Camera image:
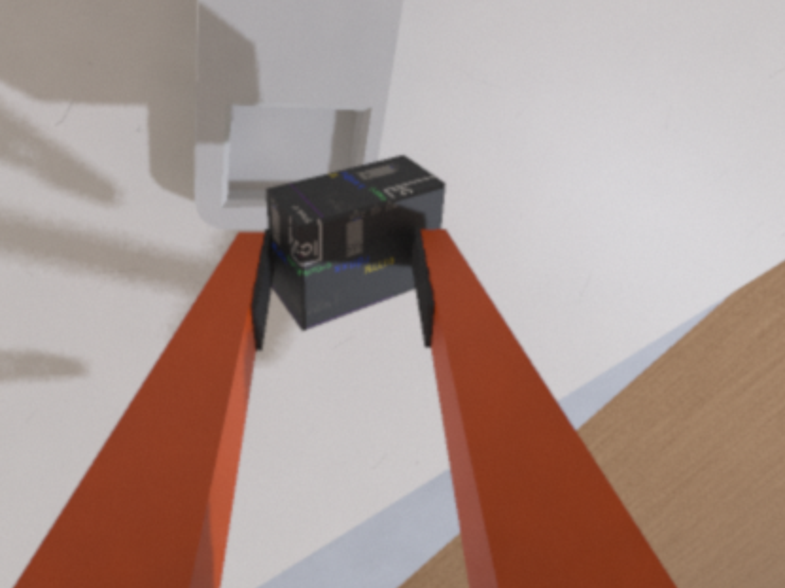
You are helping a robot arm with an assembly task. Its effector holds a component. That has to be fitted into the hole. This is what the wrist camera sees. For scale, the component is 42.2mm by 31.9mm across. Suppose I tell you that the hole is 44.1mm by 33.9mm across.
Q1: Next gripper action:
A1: Swing the component's back end 13° left and 7° toward the camera, pivoting on its leading end. Roll it 8° clockwise, as seen from its back end. Shift the component 3.5 mm left and 3.4 mm toward the camera. Then push it straight in.
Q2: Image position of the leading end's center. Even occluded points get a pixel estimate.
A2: (337, 219)
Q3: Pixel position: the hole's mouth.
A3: (296, 157)
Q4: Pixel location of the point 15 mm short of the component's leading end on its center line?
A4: (364, 246)
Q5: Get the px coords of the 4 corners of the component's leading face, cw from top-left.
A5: (267, 189), (399, 156), (395, 244), (273, 284)
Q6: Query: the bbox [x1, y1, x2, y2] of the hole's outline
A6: [227, 107, 365, 202]
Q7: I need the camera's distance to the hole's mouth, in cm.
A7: 20.1 cm
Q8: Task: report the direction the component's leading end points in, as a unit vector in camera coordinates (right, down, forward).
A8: [-0.50, -0.42, 0.76]
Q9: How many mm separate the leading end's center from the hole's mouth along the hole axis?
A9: 40.2 mm
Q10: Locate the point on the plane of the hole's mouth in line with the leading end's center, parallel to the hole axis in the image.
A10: (309, 161)
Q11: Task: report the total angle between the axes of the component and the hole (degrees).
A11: 15
